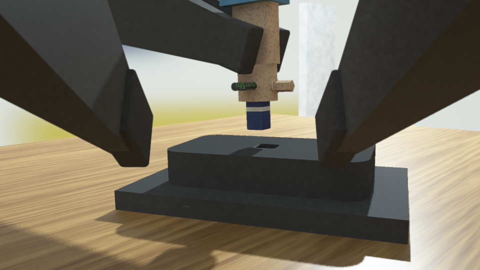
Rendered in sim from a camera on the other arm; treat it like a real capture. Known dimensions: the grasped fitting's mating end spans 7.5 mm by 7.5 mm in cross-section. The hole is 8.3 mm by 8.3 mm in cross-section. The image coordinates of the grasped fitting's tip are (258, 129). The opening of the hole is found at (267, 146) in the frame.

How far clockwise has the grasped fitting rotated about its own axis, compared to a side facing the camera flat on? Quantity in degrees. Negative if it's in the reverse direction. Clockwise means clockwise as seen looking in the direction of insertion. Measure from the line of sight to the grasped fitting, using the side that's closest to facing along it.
+33
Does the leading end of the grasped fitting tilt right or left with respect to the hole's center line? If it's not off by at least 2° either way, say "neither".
neither
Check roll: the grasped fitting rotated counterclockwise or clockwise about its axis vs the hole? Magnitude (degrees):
14° clockwise
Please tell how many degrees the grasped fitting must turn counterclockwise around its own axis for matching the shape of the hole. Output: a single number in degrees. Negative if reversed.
+14
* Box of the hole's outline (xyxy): [253, 143, 279, 148]
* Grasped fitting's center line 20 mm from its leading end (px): (257, 78)
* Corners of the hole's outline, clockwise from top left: (253, 147), (260, 143), (279, 144), (274, 148)
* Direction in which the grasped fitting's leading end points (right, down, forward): [0.04, 0.99, 0.13]
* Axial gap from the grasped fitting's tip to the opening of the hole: 6.5 mm
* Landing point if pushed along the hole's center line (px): (259, 145)
